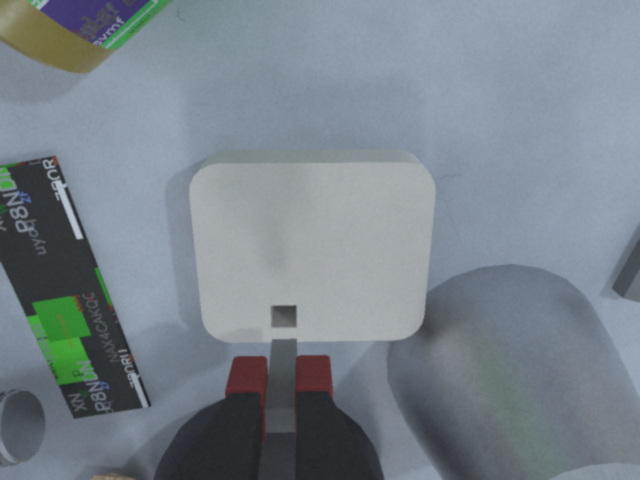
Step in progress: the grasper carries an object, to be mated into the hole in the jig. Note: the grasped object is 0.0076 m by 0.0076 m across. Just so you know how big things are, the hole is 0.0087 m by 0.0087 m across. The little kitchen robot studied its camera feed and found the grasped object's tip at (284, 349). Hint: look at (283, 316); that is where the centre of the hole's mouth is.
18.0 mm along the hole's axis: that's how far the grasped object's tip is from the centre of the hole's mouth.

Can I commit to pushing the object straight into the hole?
No. Shift the object 1.1 mm left. Then guide it straight in.
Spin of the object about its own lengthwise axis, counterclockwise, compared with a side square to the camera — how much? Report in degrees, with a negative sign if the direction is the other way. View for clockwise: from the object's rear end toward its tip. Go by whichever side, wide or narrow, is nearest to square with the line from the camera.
4
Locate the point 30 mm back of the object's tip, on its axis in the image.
(280, 419)
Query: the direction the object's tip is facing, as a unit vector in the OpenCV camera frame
[-0.03, -0.39, 0.92]
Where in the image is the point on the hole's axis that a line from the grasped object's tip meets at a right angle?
(281, 347)
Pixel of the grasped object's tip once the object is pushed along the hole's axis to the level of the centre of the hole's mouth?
(286, 318)
